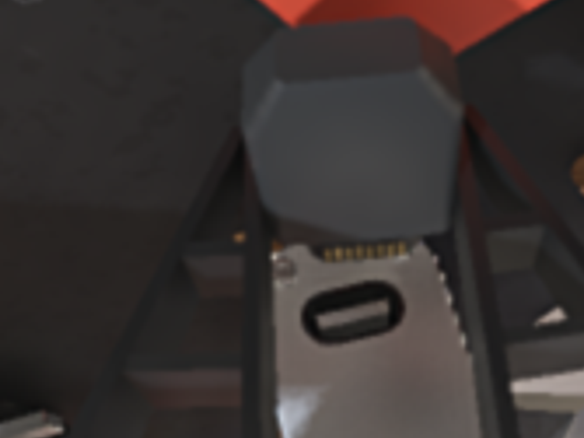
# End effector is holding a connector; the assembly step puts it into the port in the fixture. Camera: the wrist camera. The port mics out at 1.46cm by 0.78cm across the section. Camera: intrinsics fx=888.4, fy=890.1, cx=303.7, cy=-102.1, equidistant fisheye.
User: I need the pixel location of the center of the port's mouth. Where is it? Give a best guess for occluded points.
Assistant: (353, 312)
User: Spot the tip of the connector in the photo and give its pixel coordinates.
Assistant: (363, 234)
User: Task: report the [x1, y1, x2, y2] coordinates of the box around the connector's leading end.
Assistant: [304, 205, 421, 263]
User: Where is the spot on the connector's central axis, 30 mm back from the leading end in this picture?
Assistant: (350, 91)
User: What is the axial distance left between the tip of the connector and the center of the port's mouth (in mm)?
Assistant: 37.0 mm
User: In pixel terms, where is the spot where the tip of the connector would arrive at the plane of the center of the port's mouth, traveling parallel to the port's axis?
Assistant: (360, 337)
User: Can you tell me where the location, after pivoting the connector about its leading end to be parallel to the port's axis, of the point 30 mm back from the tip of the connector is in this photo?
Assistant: (366, 90)
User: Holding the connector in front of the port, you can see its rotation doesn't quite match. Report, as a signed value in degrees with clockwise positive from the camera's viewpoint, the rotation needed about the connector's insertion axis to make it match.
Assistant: -11 degrees
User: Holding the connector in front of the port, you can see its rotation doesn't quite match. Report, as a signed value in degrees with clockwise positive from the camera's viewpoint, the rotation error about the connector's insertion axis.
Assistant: +11 degrees
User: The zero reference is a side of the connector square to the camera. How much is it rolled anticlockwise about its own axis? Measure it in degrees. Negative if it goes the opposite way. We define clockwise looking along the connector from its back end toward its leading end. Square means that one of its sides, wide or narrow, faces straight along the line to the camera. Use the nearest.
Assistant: 0
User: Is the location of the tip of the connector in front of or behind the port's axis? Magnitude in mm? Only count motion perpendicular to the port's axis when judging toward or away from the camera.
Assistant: In front, 4.2 mm
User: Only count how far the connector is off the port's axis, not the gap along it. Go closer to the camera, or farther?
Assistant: Farther.
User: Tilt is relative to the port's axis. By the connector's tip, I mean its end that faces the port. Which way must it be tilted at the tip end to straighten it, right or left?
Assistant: left
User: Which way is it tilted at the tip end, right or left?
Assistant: right
